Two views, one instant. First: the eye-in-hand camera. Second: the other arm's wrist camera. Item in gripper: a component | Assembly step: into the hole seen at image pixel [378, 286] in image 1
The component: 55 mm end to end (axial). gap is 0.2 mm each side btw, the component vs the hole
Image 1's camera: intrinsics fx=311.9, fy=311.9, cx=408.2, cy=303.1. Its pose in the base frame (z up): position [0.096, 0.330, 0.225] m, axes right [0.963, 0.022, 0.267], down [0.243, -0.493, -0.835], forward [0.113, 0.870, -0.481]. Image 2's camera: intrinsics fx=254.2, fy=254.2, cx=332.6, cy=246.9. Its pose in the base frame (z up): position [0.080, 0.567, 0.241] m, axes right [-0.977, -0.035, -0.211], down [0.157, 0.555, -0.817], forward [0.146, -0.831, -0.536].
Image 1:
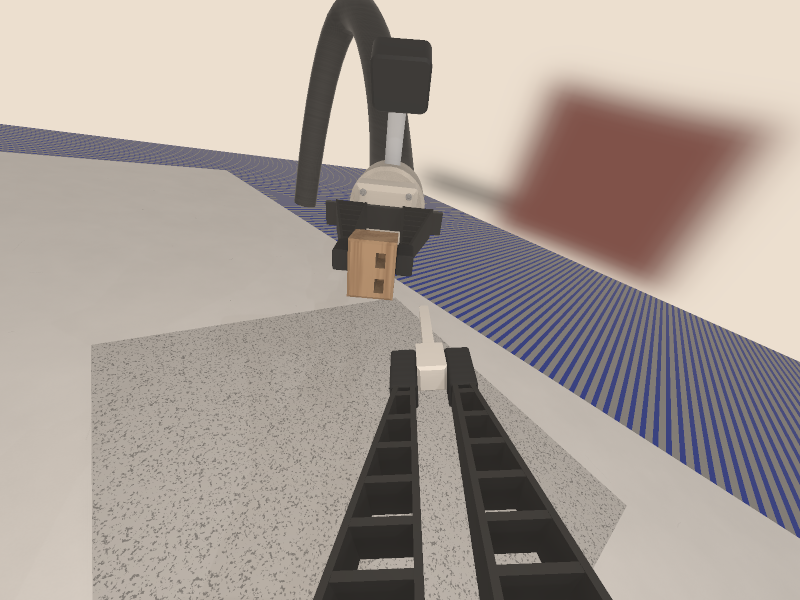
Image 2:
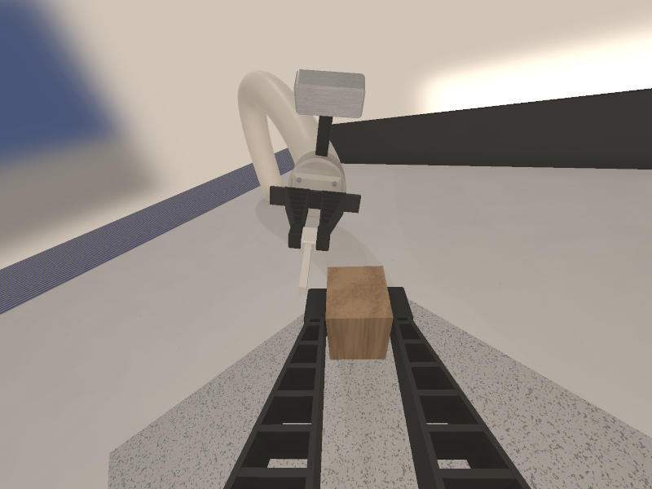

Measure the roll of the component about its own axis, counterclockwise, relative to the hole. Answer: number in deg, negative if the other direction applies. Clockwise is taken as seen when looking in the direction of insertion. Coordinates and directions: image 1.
9
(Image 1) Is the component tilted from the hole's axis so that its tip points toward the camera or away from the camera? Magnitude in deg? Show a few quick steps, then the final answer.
If it were straight, the component would be seen about 25° from end-on
It's seen about 25° from end-on
Its tail end leans 25 - 25 = 0°
Answer: 0 degrees
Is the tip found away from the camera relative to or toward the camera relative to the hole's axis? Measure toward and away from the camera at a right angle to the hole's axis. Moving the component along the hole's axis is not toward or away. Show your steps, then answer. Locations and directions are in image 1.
Image 1: tip at (423, 312), hole at (378, 286)
Image 2: tip at (302, 291), hole at (345, 297)
Let g be the gap along the axis, d the offset away from image 1's camera, and s the offset to the right in image 1
s ≈ 23.3 mm
In image 1 it looks 7.3 mm out along the axis: 0.35 g + 0.92 d - 0.19 s = 7.3
In image 2 it looks 3.9 mm out along the axis: 0.78 g - 0.62 d + 0.04 s = 3.9
Solving: g = 10.7 mm, d = 8.7 mm
Answer: Away
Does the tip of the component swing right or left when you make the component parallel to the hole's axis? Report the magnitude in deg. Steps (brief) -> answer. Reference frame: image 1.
Tip at (423, 312)
50 mm back along its center line: (431, 372)
If it were straight, that would be at (431, 372)
The difference has a component of 0.0 px left
At about 2.85 px/mm, that's 0.0 / 2.85 = 0.0 mm
Its tail end leans asin(0.0 / 50) = 0° that way
Answer: 0 degrees
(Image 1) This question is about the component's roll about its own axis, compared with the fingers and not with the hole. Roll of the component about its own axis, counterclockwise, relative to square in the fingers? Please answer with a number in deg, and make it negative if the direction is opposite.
0
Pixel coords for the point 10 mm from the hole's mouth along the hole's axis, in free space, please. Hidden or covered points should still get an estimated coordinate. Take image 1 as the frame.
(377, 293)
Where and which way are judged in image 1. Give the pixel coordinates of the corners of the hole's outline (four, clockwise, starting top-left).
(374, 278), (384, 279), (383, 293), (373, 292)
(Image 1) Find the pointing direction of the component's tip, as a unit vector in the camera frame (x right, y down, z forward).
[-0.01, -0.39, 0.92]
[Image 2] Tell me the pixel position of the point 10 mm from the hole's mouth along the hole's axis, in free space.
(345, 282)
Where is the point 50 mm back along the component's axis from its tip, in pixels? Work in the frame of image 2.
(309, 236)
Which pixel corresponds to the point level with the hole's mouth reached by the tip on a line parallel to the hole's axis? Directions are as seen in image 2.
(300, 307)
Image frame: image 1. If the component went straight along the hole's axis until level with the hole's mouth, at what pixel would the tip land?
(422, 303)
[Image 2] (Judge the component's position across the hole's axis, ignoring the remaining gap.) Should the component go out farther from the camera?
No
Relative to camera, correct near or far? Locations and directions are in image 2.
Near
